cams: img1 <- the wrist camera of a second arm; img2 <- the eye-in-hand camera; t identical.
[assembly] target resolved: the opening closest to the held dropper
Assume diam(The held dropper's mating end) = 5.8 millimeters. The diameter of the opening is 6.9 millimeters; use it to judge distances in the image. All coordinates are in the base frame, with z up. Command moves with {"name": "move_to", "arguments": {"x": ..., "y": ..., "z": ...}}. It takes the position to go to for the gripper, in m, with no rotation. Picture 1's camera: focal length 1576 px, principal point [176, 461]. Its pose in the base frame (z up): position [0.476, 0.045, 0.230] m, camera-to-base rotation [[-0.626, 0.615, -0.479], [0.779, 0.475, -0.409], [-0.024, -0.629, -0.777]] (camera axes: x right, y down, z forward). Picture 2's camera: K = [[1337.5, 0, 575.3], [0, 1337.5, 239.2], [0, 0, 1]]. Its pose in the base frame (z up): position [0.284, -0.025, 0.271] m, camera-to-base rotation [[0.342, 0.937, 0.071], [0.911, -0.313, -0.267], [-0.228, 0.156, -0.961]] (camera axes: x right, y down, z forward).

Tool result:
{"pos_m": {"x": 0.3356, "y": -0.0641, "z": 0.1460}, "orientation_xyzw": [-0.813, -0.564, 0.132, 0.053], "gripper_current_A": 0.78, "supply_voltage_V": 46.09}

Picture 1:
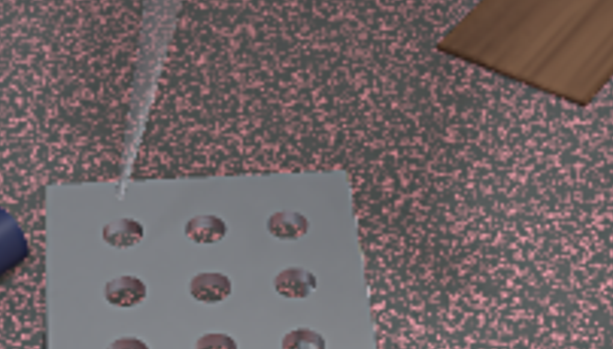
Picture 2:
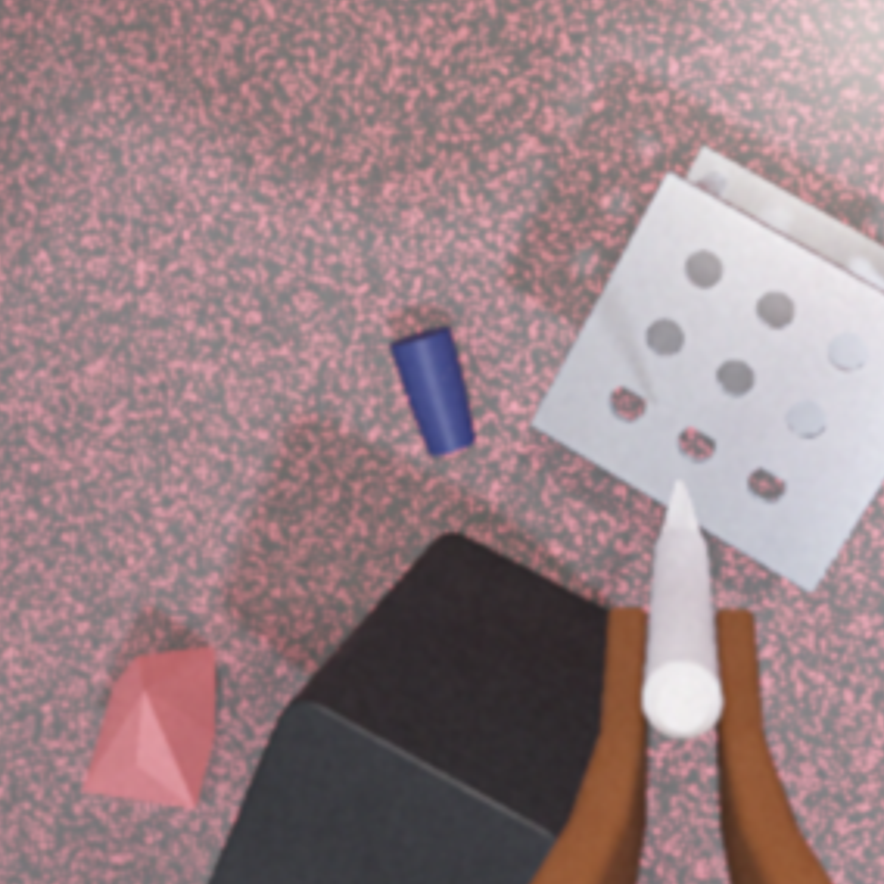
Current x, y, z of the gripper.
{"x": 0.3356, "y": -0.0641, "z": 0.1460}
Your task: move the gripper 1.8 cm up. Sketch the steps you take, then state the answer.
Now at {"x": 0.3356, "y": -0.0641, "z": 0.1460}
Move by {"x": 0.0000, "y": 0.0000, "z": 0.0180}
x: 0.3356 + 0.0000 = 0.3356
y: -0.0641 + 0.0000 = -0.0641
z: 0.1460 + 0.0180 = 0.1640
Answer: {"name": "move_to", "arguments": {"x": 0.3356, "y": -0.0641, "z": 0.1640}}
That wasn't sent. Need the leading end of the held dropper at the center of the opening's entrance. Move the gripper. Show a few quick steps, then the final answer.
Now at {"x": 0.3356, "y": -0.0641, "z": 0.1460}
Move by {"x": -0.0001, "y": -0.0003, "z": -0.0205}
x: 0.3356 - 0.0001 = 0.3355
y: -0.0641 - 0.0003 = -0.0644
z: 0.1460 - 0.0205 = 0.1255
Answer: {"name": "move_to", "arguments": {"x": 0.3355, "y": -0.0644, "z": 0.1255}}
